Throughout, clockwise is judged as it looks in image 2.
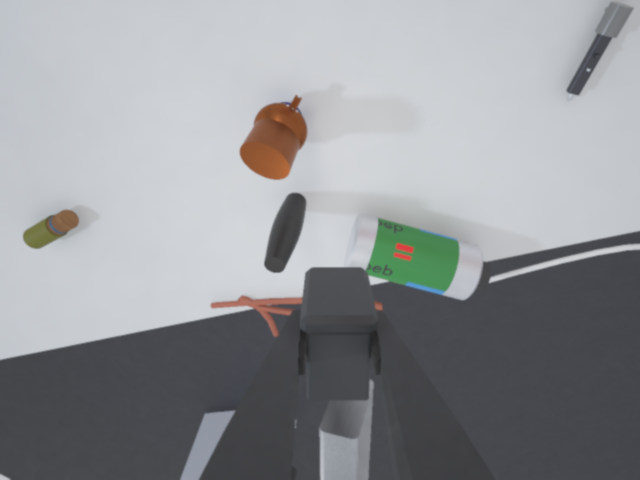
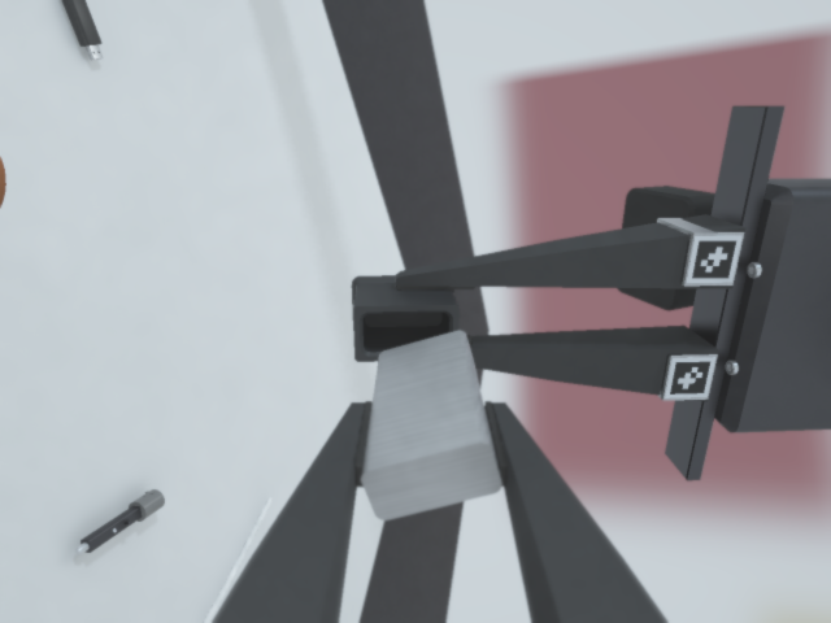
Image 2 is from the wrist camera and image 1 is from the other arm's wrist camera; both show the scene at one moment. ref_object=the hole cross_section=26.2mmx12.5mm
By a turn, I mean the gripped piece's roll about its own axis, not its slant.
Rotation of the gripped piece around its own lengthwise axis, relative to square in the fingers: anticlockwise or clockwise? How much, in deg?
17° anticlockwise

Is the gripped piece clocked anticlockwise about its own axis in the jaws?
yes
